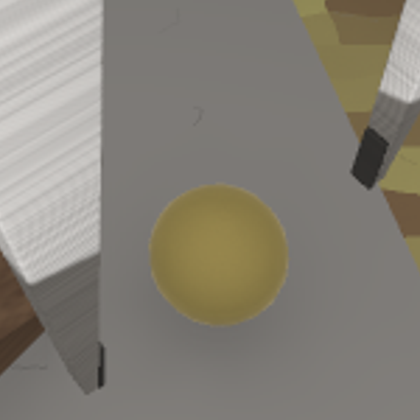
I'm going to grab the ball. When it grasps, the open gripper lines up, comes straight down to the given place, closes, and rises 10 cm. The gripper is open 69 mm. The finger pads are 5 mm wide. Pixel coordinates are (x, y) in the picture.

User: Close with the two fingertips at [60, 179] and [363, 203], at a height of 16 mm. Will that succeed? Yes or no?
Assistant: No
